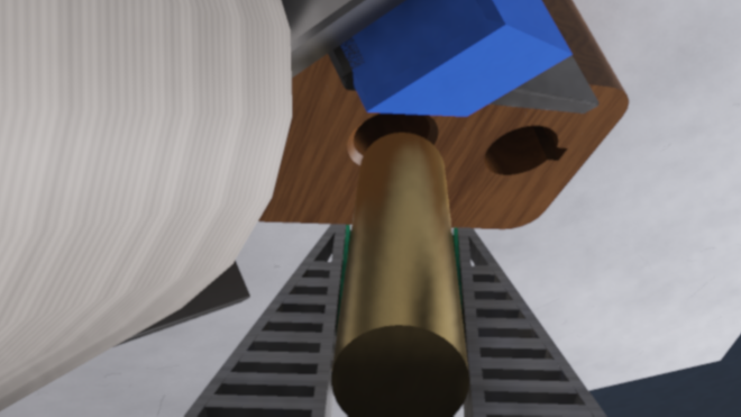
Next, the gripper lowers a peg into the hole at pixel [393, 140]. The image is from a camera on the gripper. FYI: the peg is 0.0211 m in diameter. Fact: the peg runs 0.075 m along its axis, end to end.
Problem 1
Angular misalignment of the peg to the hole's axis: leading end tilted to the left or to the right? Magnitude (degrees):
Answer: 7° right
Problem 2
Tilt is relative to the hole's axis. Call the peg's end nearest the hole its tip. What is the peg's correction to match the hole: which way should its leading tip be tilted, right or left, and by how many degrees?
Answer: Left, 7 degrees
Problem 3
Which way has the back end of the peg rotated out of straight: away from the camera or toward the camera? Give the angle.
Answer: Toward the camera, 30°
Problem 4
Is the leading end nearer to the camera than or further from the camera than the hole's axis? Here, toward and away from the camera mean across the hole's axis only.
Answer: nearer
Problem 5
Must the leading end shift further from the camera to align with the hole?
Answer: yes
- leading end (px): x=402, y=172
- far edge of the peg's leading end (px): x=409, y=209
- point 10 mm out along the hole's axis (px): x=400, y=168
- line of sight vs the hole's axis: 52°
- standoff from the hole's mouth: 24.1 mm
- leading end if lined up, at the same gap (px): x=412, y=209
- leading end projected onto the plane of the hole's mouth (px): x=382, y=101
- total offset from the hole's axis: 17.5 mm
